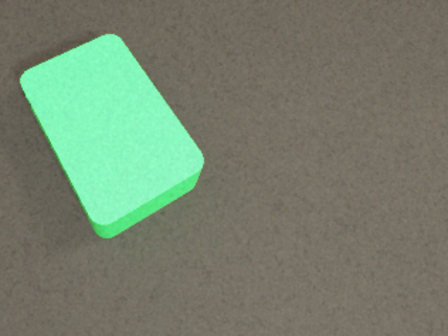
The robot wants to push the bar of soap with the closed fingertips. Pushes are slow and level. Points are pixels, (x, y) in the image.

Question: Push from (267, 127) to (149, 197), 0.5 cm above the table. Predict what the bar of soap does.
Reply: It slides, and turns clockwise by about 30° (seen from above).
